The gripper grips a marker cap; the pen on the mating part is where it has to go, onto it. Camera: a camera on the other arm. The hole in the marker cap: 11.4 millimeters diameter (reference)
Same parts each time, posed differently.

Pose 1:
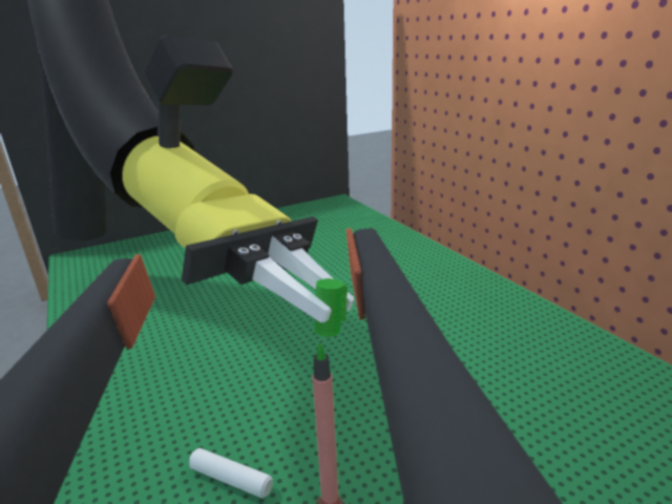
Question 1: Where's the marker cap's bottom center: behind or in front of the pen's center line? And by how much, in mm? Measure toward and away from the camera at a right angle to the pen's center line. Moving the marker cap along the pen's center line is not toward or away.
Behind, 1.7 mm
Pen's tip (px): [320, 345]
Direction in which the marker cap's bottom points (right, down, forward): [-0.05, 0.94, 0.32]

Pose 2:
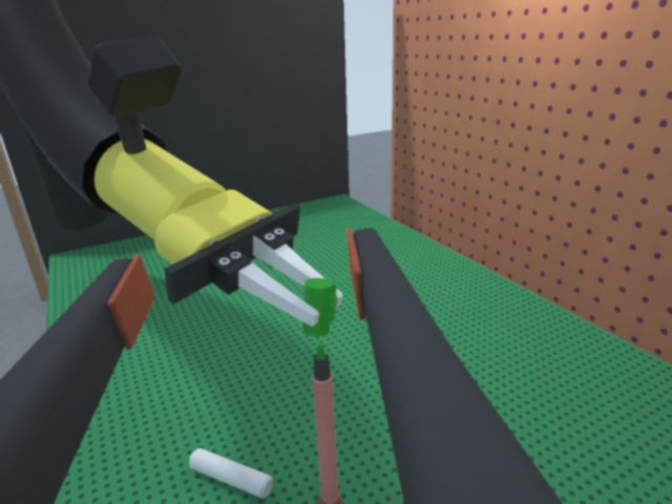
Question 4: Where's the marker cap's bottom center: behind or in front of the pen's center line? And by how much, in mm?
Behind, 0.3 mm
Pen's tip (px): [320, 345]
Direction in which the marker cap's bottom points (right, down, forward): [-0.05, 0.94, 0.33]

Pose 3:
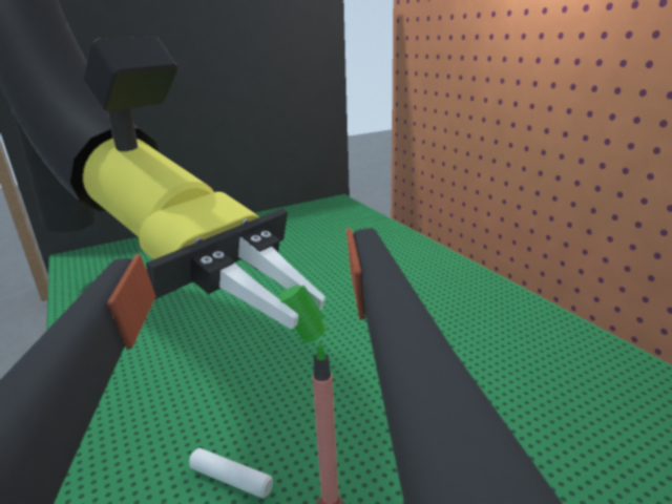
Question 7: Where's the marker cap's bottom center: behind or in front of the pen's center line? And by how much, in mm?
In front, 0.7 mm
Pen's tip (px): [320, 345]
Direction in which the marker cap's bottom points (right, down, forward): [0.49, 0.83, 0.28]

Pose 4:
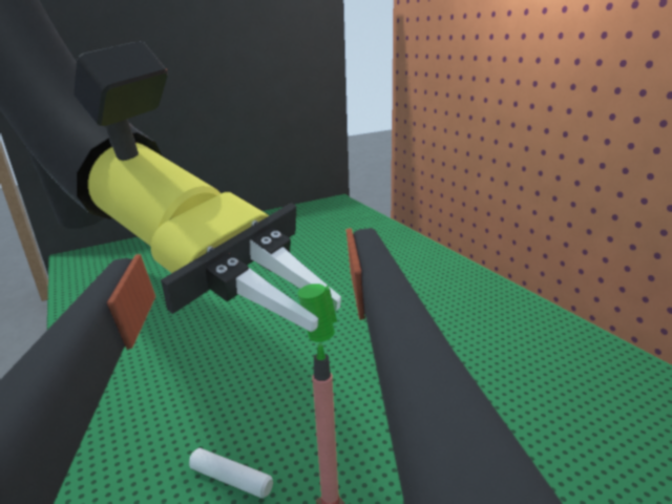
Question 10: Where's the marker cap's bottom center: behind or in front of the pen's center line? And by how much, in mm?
In front, 0.7 mm
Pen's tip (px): [320, 345]
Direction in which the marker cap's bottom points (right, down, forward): [0.18, 0.89, 0.43]

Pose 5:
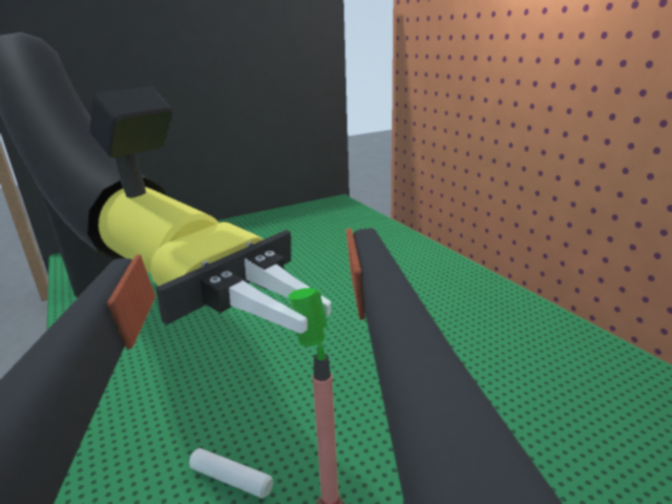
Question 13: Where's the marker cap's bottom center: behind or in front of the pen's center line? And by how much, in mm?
In front, 1.1 mm
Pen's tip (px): [320, 345]
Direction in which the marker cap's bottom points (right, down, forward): [0.18, 0.93, 0.31]

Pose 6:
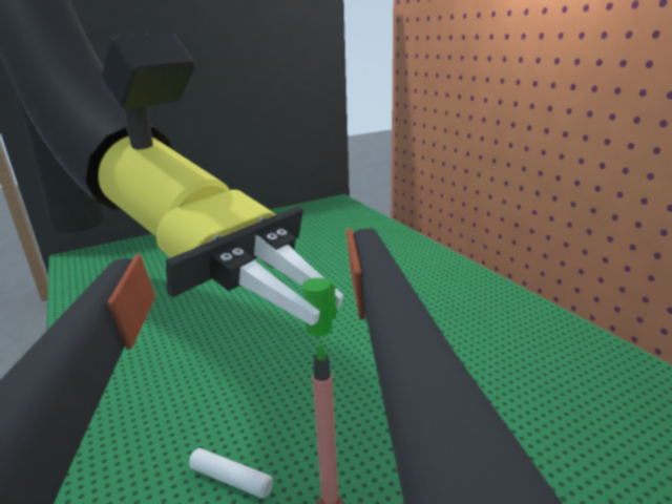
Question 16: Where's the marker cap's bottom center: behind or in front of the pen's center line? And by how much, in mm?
0.0 mm
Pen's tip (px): [320, 345]
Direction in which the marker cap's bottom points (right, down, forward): [0.04, 0.90, 0.43]

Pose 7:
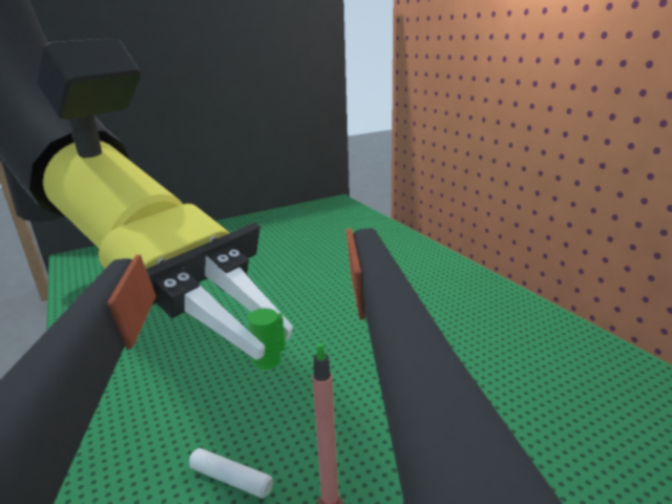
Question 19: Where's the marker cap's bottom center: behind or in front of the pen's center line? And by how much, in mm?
In front, 12.9 mm
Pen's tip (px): [320, 345]
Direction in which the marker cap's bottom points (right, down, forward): [0.01, 0.88, 0.47]

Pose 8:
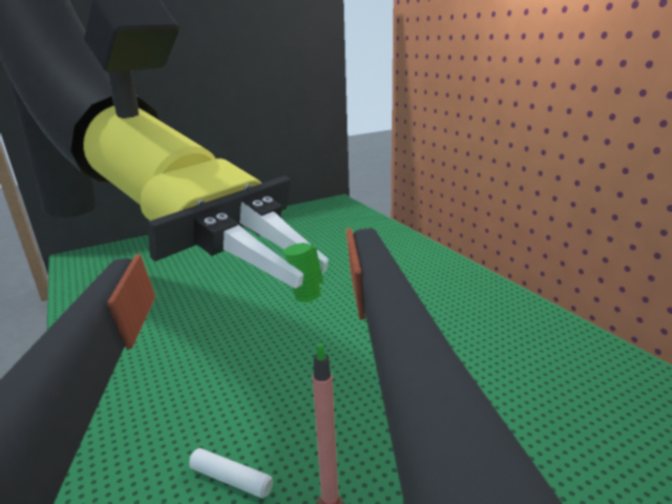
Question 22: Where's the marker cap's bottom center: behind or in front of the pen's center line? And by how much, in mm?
Behind, 6.1 mm
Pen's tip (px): [320, 345]
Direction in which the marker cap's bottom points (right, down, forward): [0.17, 0.90, 0.41]
